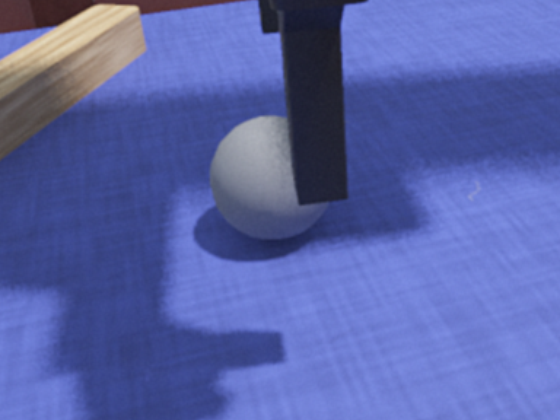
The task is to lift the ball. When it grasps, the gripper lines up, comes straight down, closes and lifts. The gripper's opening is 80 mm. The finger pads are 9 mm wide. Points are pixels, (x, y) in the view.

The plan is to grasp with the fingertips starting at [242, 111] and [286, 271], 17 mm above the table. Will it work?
Yes.
